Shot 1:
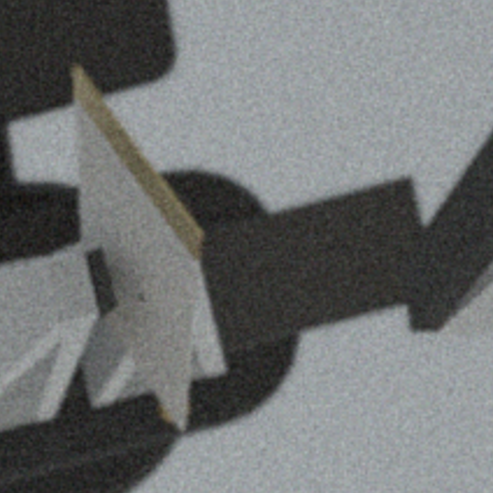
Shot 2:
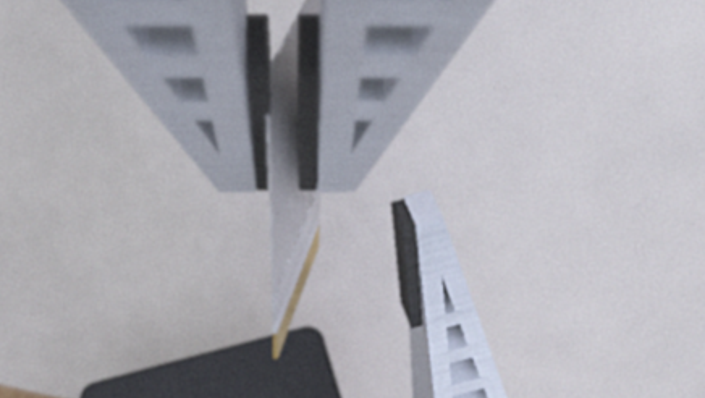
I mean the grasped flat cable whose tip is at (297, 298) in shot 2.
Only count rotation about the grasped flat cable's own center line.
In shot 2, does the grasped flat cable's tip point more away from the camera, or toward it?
away
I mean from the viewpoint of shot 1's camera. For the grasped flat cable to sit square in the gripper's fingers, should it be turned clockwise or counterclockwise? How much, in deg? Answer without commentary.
14° clockwise
